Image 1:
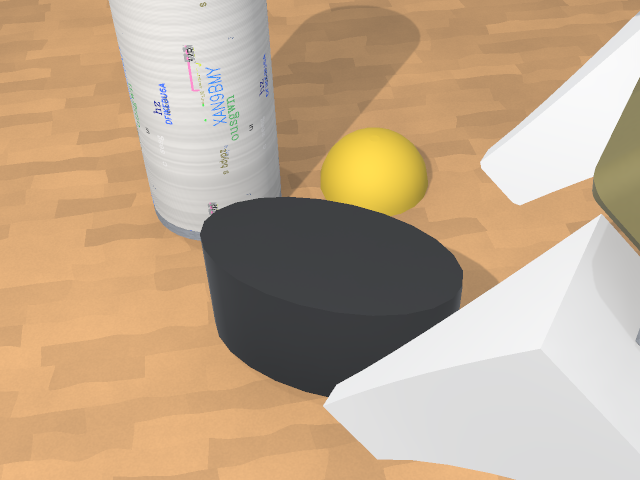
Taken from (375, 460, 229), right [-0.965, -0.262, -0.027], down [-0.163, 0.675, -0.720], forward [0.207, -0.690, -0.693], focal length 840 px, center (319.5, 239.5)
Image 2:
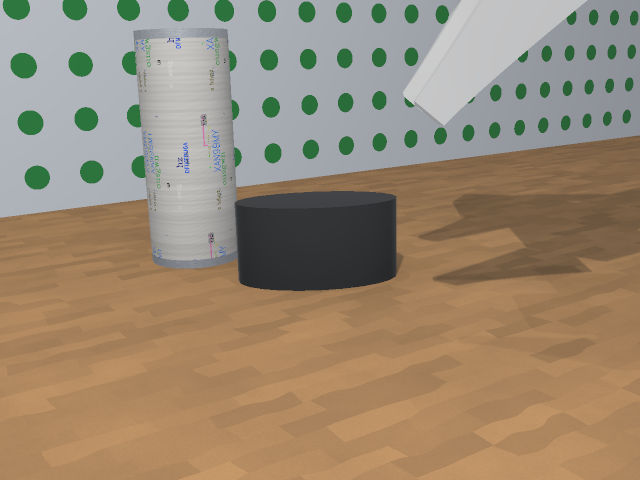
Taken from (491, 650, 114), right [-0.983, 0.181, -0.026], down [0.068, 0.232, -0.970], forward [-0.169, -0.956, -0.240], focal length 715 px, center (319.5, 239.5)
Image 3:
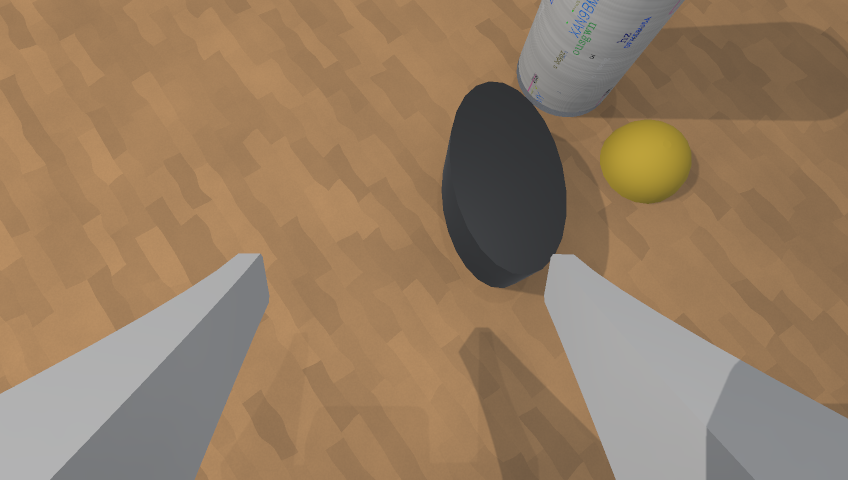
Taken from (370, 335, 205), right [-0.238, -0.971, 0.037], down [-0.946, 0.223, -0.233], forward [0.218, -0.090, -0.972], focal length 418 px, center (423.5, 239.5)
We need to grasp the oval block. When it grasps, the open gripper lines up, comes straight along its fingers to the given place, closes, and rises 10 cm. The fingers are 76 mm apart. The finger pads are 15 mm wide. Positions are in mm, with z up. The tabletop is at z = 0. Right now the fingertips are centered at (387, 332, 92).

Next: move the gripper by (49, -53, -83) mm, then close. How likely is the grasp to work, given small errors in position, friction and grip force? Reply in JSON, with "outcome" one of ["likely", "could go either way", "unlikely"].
{"outcome": "likely"}

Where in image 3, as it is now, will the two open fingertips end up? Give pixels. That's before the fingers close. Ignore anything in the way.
(413, 181) and (564, 182)
